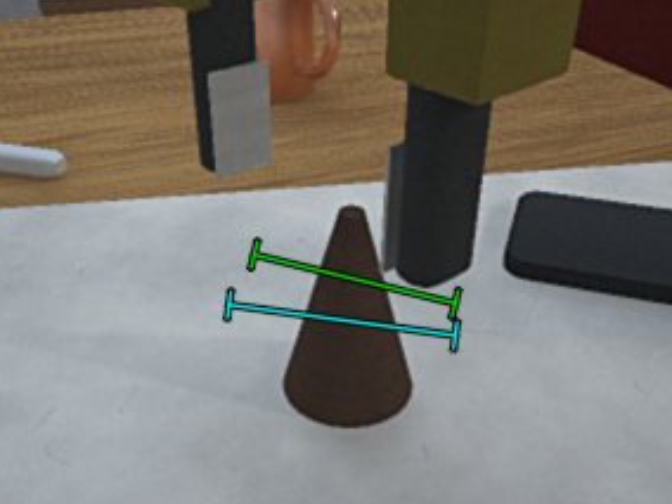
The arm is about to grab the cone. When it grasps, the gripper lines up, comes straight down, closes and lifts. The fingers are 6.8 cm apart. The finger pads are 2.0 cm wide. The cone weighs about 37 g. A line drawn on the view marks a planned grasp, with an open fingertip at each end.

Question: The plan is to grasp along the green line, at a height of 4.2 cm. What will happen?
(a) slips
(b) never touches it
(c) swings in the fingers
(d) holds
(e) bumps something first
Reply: d
